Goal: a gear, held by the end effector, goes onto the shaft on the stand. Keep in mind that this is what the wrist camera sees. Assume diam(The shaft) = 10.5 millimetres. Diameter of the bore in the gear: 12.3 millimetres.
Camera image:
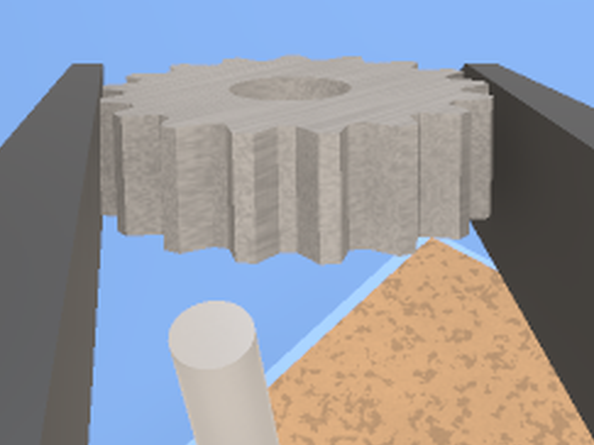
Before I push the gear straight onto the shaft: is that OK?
No. Swing the gear's upper end 10° left and 25° closer to the camera, pivoting on its lower end. Move the gear 11.6 mm left and 5.4 mm farther from the camera. Then push it straight on.
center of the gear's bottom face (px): (291, 197)
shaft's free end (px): (211, 334)
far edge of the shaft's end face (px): (206, 301)
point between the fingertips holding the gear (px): (279, 123)
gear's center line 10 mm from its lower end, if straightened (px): (278, 122)
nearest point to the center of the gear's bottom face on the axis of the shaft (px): (175, 185)
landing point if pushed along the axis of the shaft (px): (316, 350)
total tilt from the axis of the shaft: 26°
